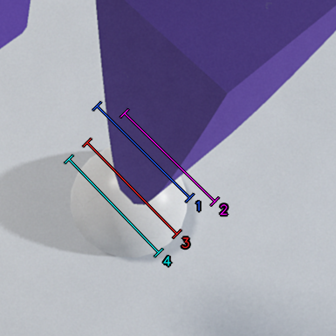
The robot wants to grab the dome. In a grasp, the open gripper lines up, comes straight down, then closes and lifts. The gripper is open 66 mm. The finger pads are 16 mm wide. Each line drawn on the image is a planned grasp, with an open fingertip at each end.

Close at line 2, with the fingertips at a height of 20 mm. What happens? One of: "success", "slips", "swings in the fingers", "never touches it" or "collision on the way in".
slips
